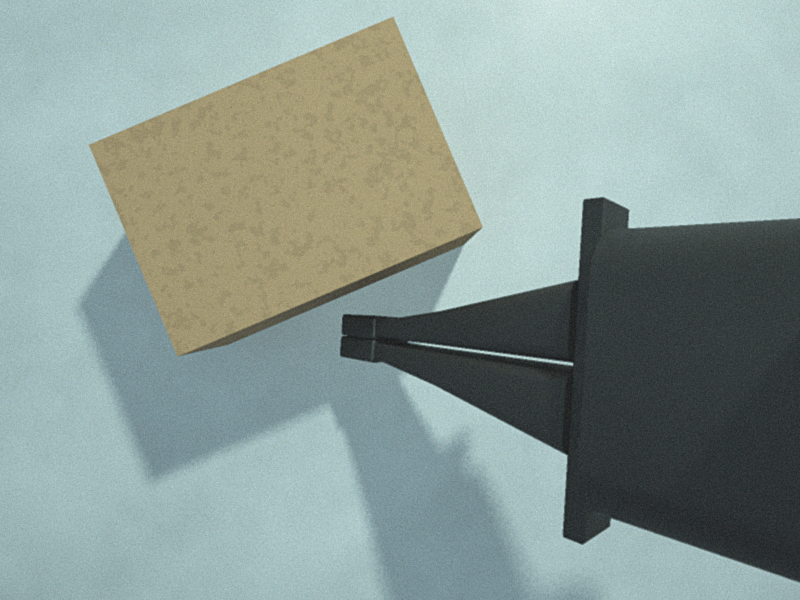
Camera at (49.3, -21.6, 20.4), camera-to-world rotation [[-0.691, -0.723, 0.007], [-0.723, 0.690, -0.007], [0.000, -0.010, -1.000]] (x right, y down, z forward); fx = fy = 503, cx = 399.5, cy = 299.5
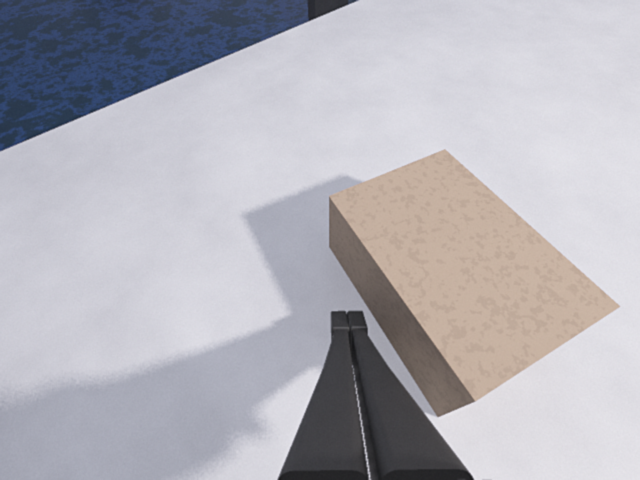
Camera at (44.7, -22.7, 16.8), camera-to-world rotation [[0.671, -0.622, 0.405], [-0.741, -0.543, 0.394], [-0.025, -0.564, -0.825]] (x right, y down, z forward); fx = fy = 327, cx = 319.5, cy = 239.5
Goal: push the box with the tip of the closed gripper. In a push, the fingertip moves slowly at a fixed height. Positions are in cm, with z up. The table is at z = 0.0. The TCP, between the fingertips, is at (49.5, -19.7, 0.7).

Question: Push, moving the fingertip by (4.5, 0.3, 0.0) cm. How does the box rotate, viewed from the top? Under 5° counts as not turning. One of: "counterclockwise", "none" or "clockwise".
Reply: clockwise

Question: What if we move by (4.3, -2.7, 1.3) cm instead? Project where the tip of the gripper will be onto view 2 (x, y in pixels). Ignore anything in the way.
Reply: (445, 289)
